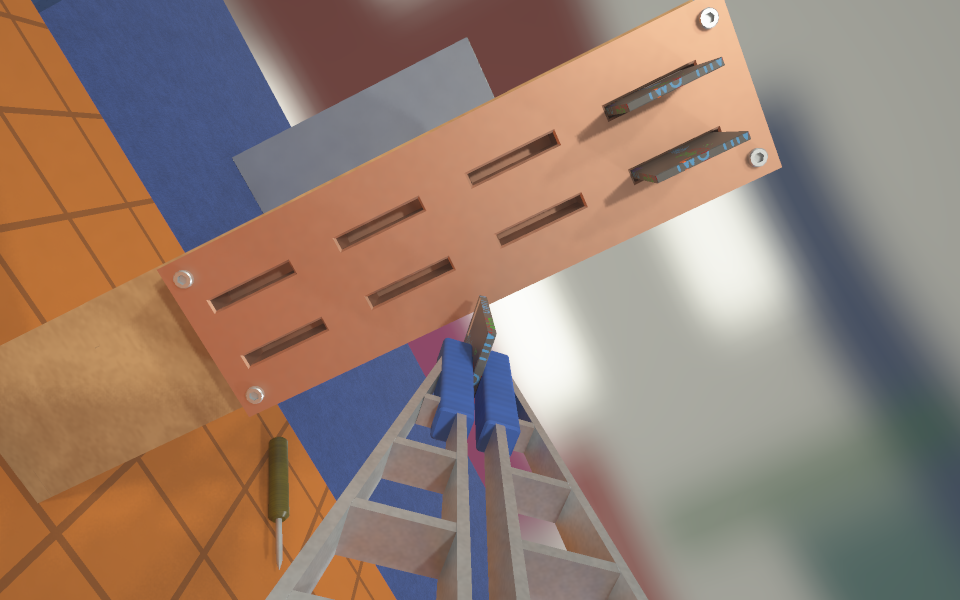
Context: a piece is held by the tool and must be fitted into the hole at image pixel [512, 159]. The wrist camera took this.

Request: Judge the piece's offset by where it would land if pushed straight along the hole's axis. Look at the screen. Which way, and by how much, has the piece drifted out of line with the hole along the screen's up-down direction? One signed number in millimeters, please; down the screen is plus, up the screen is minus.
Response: +47 mm
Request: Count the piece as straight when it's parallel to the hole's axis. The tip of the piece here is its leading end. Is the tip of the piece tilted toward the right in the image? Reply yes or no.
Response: no
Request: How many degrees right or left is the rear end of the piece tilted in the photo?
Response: 2° right.
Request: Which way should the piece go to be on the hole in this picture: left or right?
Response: right
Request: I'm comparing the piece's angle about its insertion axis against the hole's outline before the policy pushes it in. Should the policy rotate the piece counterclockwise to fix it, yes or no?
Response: No.
